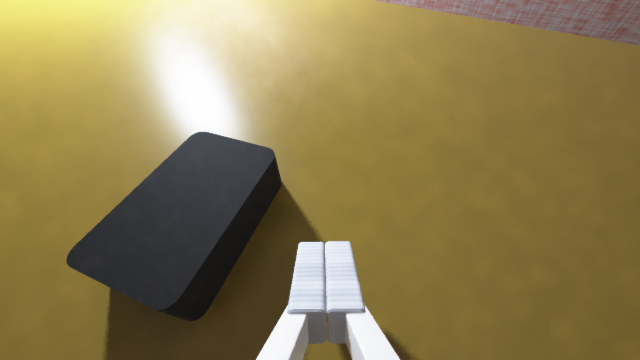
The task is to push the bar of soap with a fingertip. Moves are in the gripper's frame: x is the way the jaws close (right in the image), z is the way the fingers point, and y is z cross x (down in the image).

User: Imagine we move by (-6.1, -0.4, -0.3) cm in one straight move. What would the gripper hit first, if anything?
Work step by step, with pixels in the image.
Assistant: Path of the gripper's tip: (324, 254) to (180, 252)
Height above the table: 1.7 cm to 2.2 cm
After 3.4 cm, a finger hits the bar of soap at (217, 243).
Answer: The bar of soap
